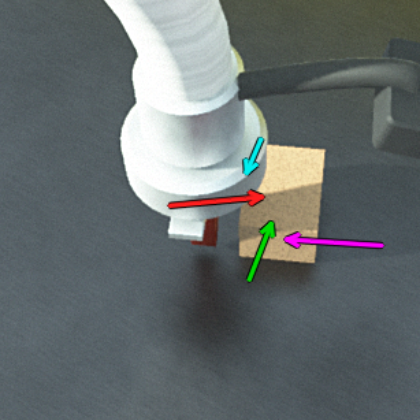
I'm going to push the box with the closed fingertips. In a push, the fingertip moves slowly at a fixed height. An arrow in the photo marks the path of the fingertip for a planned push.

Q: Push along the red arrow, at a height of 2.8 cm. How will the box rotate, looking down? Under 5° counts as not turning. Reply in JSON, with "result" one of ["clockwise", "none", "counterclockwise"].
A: {"result": "none"}
